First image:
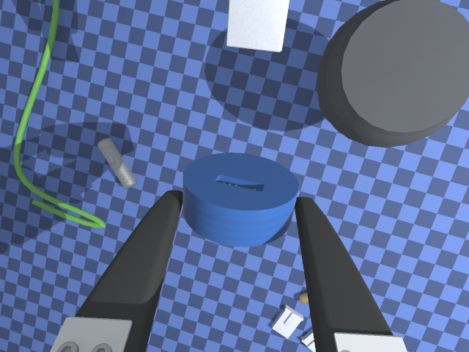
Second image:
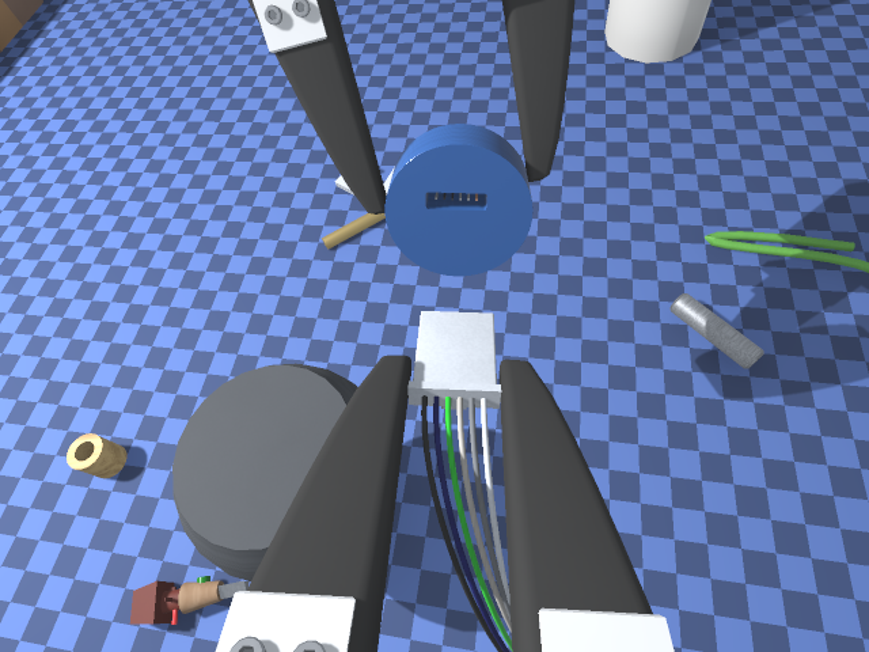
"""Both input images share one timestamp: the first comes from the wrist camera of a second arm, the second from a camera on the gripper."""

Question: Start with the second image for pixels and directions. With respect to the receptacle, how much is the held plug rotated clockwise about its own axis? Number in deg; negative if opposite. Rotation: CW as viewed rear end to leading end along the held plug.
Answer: 0
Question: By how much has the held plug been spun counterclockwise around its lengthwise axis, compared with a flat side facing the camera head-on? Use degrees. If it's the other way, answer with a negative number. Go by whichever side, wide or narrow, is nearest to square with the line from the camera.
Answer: 0
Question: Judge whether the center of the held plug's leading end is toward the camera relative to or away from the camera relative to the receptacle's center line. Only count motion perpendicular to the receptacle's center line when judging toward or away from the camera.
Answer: Away
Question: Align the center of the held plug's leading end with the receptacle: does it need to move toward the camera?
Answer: Yes
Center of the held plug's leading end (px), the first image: (253, 48)
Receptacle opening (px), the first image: (239, 182)
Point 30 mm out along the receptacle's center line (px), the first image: (248, 105)
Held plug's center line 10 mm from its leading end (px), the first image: (257, 14)
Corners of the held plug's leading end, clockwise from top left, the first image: (225, 46), (230, 45), (281, 51), (279, 52)
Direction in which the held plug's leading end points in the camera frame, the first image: [-0.09, 0.87, 0.48]
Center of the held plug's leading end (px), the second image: (457, 318)
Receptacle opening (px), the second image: (456, 201)
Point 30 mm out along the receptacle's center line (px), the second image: (453, 255)
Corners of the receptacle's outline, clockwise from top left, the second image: (425, 192), (487, 193), (486, 210), (426, 209)
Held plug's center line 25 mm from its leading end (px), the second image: (454, 394)
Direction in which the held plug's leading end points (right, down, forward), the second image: [0.05, -0.66, 0.75]
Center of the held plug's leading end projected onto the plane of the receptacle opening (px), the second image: (460, 222)
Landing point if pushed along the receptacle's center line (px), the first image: (240, 173)
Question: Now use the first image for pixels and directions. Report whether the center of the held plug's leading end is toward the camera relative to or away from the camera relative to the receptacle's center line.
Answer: Away
